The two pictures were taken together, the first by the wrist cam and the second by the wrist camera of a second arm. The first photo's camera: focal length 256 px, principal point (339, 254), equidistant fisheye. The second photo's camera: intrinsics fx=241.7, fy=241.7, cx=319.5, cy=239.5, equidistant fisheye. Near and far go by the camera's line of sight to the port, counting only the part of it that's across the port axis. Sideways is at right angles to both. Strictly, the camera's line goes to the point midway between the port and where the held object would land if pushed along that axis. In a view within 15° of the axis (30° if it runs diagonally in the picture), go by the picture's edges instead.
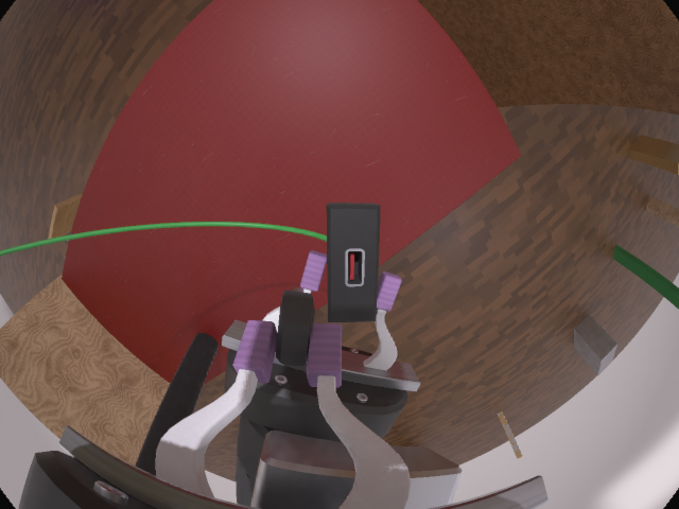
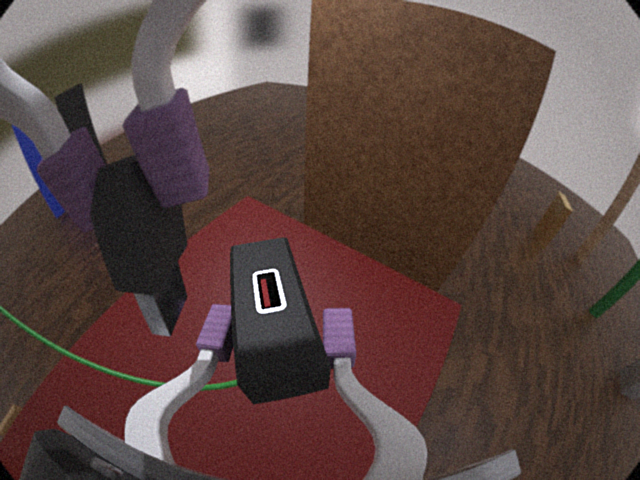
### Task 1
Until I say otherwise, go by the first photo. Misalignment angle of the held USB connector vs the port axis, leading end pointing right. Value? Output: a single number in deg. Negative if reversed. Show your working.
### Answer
Leading end at (295, 303)
30 mm back along its center line: (294, 343)
If it were straight, that would be at (281, 354)
The difference has a component of 13.7 px right
At about 4.03 px/mm, that's 13.7 / 4.03 = 3.4 mm
Its tail end leans asin(3.4 / 30) = 7° that way, so its leading end points left
So: -7
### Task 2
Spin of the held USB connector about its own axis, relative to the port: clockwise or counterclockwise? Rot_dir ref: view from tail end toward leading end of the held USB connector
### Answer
clockwise
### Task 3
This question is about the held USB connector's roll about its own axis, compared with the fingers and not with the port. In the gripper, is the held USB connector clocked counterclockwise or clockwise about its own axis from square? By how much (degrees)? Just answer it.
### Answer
9 degrees clockwise
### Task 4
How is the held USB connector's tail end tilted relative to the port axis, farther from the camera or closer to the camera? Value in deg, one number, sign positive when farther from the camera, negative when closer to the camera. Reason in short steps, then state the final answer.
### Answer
Leading end at (295, 303)
30 mm back along its center line: (294, 343)
If it were straight, that would be at (281, 354)
The difference has a component of 11.2 px closer to the camera
At about 3.25 px/mm, that's 11.2 / 3.25 = 3.4 mm
Its tail end leans asin(3.4 / 30) = 7° that way, so its leading end points farther from the camera
So: -7
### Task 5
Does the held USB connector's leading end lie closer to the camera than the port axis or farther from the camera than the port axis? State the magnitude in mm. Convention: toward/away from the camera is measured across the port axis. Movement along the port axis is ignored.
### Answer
11.5 mm farther
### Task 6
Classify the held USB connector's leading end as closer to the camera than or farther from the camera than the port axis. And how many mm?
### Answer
11.5 mm farther
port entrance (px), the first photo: (354, 268)
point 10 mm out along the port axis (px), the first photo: (357, 277)
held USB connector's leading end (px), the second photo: (170, 314)
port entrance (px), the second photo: (268, 289)
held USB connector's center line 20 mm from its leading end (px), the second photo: (143, 226)
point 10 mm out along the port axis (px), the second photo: (262, 259)
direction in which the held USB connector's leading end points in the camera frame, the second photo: [-0.09, 0.88, 0.47]
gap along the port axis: 8.0 mm
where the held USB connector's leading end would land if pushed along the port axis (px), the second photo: (185, 335)
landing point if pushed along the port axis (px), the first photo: (297, 294)
